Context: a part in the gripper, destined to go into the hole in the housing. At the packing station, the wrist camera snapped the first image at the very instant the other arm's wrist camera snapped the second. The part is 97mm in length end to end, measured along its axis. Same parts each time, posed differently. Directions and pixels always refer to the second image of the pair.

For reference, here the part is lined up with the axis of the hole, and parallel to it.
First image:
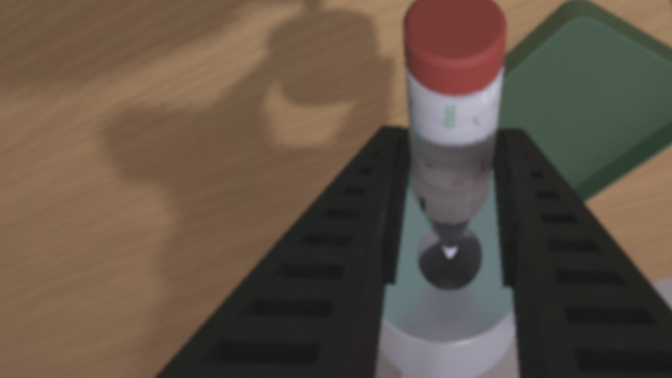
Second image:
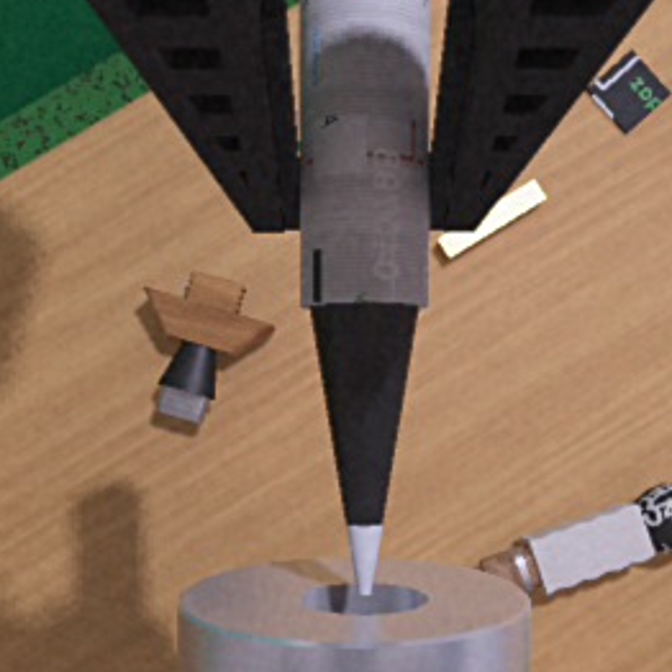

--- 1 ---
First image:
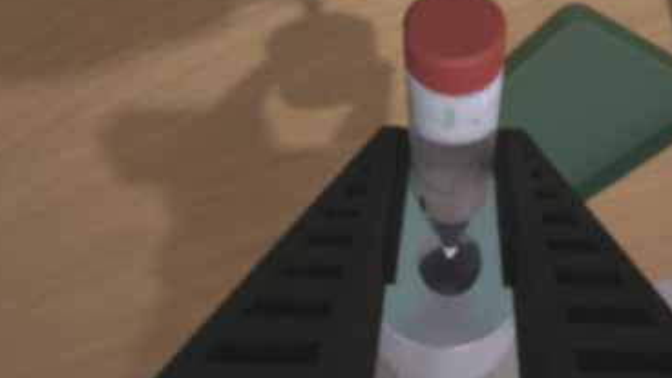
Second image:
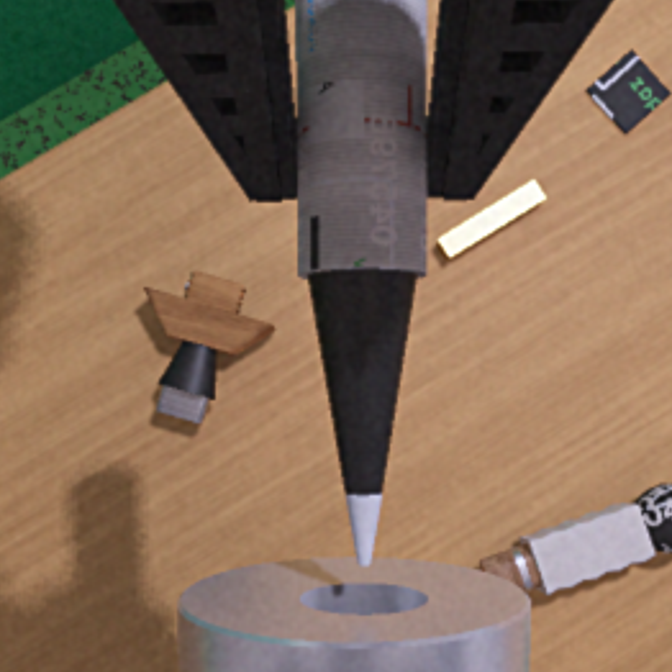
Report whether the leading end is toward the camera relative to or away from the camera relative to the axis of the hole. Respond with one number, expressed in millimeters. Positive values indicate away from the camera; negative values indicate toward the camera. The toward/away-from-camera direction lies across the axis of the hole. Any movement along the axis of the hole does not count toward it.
0.0
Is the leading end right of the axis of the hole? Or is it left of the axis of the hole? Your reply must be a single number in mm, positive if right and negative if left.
0.0
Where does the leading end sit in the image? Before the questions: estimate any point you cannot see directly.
[364, 564]

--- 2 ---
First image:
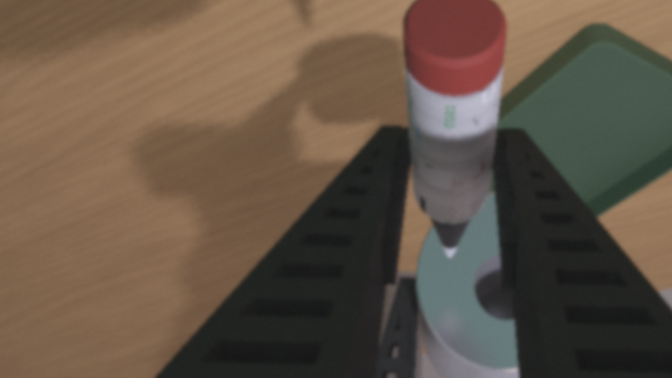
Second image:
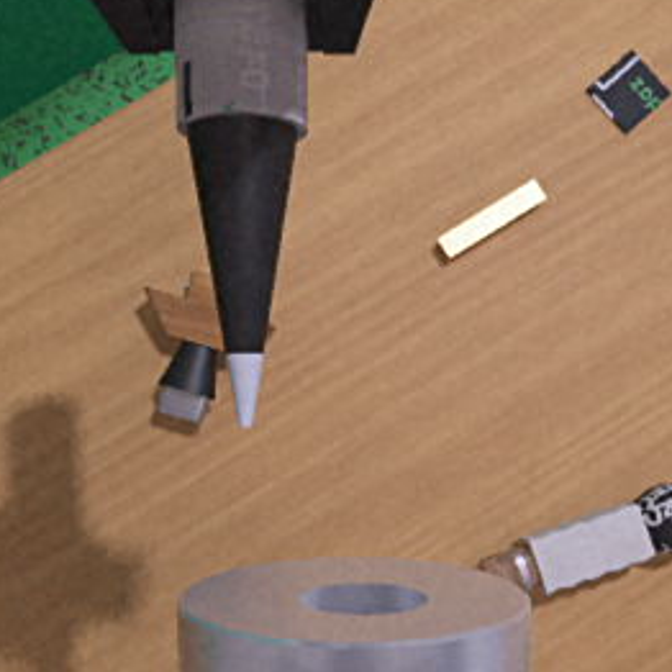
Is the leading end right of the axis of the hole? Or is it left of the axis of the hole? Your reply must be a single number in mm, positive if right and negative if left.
-16.5
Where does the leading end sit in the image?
[245, 426]

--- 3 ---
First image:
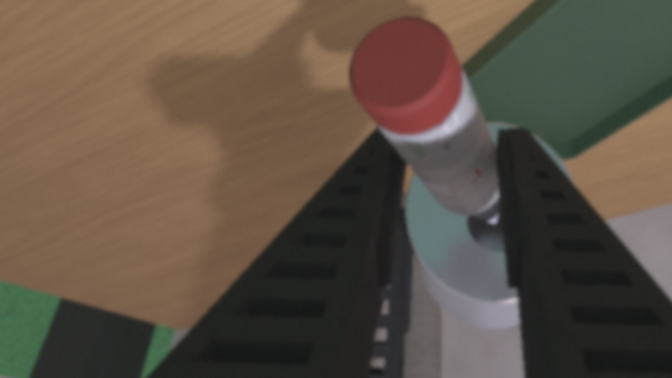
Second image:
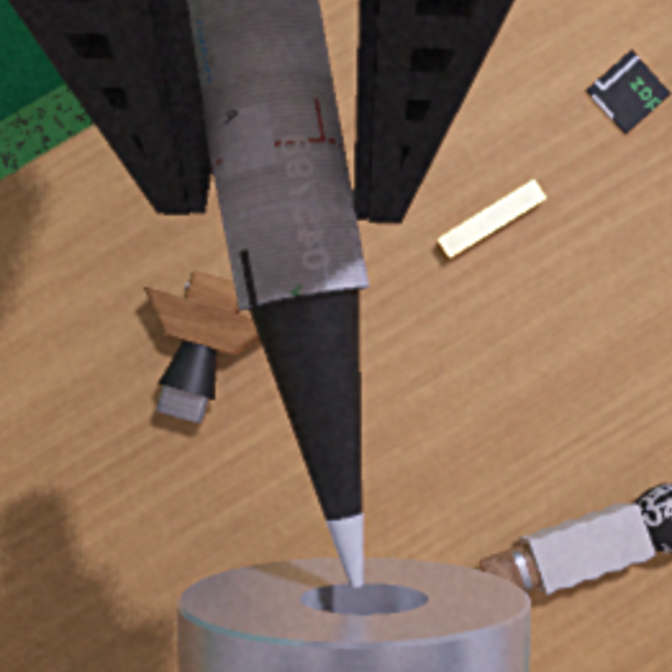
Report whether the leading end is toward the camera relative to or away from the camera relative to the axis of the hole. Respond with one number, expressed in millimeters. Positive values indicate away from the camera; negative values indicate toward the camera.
-1.3
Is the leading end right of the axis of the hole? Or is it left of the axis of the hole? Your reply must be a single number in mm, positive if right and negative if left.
-1.1
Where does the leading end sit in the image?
[356, 585]
